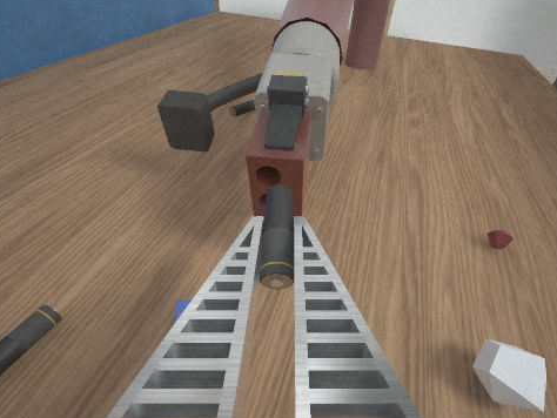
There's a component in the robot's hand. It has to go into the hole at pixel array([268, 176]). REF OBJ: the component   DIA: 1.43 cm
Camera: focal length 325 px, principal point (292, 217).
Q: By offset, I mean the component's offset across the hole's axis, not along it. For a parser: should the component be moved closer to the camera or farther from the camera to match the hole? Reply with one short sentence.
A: It should be moved farther from the camera.
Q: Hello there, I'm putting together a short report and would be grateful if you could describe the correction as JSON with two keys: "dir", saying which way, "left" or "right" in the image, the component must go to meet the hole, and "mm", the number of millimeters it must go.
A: {"dir": "left", "mm": 8.1}
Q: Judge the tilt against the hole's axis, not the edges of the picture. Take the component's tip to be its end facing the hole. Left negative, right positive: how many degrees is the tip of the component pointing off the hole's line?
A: -7.0°
